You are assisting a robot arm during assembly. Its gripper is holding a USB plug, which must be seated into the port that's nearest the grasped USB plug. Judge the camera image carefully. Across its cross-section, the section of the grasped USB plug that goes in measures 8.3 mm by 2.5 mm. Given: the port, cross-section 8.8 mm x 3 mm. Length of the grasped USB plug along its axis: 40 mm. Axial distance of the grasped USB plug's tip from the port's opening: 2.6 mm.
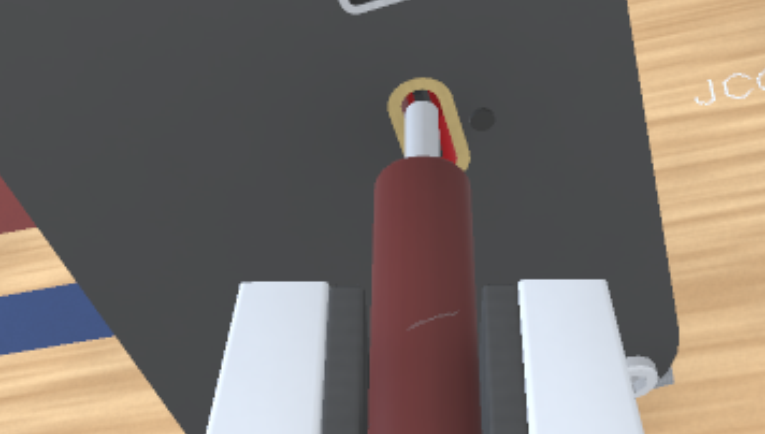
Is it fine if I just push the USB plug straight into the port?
No. Tilt the USB plug's tail end 7° to the right and 2° nearer to the camera, pivoting on its tip. Twist it 14° anticlockwise, as seen from its tail end. Move the USB plug 1 mm to the right and 2 mm further from the camera. Then guide it straight in.
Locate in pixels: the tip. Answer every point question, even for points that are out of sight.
[422, 140]
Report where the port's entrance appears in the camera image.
[429, 133]
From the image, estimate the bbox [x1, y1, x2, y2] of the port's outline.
[401, 89, 457, 173]
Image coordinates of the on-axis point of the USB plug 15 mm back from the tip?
[423, 285]
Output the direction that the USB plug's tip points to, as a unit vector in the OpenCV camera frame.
[-0.01, -0.79, 0.62]
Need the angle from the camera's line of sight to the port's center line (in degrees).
39
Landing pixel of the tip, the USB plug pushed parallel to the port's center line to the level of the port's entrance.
[418, 119]
